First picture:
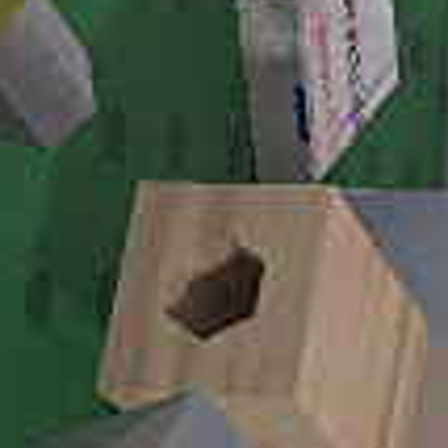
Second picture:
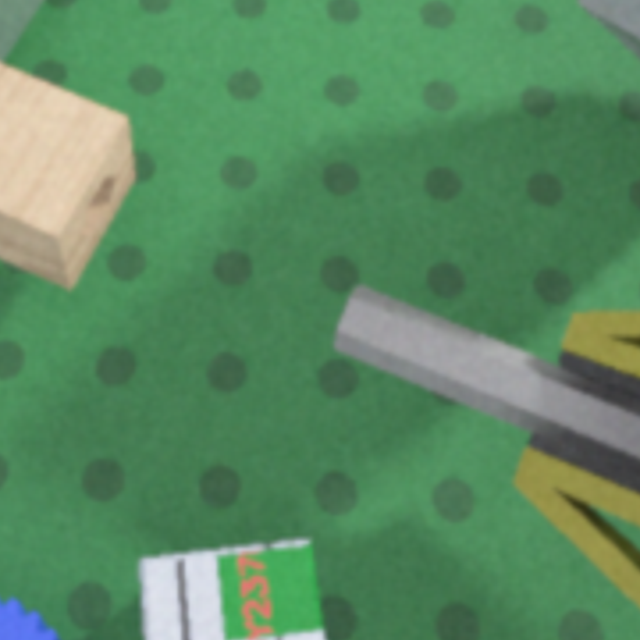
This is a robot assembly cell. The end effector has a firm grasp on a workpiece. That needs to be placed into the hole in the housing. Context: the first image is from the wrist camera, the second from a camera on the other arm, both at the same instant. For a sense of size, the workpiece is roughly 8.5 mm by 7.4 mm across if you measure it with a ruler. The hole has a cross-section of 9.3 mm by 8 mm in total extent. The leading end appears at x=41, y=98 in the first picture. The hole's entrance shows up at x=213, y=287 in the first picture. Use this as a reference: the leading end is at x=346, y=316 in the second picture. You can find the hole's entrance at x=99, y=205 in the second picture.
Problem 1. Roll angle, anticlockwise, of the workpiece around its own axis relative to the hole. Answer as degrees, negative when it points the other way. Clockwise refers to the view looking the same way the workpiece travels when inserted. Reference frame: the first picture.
19
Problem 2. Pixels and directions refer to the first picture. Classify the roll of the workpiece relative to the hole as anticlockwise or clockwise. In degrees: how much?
19° anticlockwise
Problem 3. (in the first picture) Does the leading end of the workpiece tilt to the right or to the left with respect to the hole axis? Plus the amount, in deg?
3° left
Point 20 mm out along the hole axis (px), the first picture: x=127, y=186
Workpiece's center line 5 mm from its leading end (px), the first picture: x=17, y=65
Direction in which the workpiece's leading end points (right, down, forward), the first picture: [0.39, 0.25, 0.88]
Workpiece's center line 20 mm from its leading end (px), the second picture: x=499, y=380
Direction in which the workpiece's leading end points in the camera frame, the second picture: [-0.91, -0.33, 0.26]
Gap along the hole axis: 35.0 mm
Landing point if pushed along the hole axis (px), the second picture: x=99, y=207
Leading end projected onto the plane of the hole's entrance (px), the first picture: x=204, y=288
